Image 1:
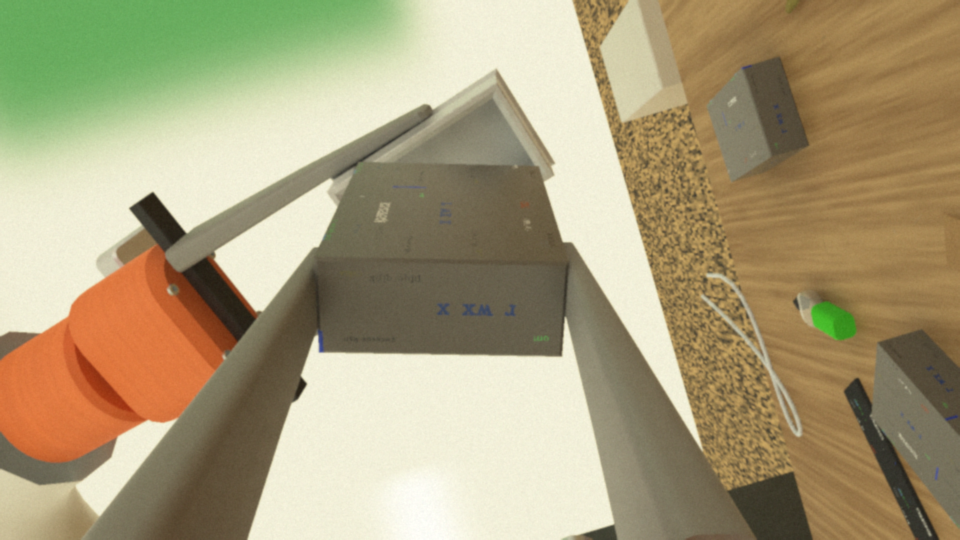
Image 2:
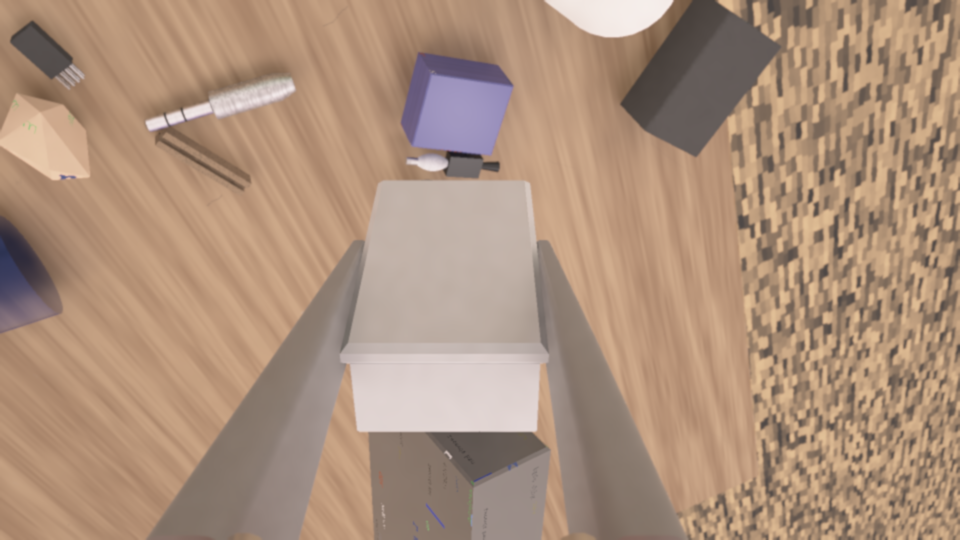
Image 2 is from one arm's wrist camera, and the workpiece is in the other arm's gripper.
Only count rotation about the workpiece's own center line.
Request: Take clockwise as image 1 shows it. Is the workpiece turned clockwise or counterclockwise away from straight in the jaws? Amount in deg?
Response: clockwise, 2 degrees

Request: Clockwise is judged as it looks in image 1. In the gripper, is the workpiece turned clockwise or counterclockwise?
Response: clockwise

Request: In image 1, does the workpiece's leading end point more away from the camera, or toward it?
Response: away

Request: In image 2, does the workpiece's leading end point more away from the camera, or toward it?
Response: toward

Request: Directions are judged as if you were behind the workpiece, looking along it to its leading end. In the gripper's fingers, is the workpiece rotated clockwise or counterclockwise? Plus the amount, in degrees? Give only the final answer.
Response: clockwise, 2 degrees
